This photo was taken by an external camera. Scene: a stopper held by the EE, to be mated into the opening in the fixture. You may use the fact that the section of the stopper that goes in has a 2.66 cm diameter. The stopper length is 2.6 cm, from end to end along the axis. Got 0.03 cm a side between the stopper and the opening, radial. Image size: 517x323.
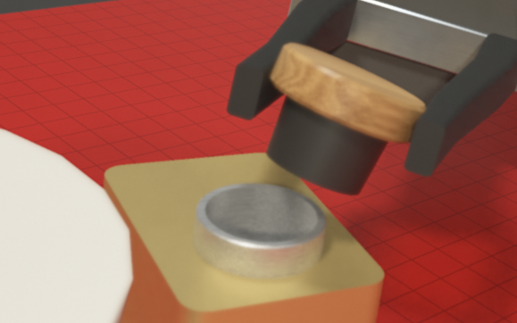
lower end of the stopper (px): [313, 172]
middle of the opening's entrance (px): [261, 213]
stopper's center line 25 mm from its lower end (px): [355, 78]
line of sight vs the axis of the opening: 61 deg
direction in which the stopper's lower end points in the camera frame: [-0.41, 0.89, 0.17]
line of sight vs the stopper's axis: 78 deg
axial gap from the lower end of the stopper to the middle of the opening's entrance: 10.7 mm
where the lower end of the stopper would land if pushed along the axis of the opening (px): [307, 210]

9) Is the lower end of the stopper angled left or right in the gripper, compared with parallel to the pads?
left

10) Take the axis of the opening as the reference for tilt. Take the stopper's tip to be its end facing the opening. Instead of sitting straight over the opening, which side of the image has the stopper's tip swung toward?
Left

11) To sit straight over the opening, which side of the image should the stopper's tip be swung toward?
Right

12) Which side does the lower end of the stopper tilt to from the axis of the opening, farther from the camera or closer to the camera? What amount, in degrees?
closer, 14 deg

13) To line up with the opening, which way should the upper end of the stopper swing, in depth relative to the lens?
Toward the lens

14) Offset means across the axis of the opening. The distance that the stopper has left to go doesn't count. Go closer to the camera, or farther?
Closer.

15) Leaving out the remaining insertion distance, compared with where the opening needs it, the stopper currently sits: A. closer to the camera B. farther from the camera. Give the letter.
B
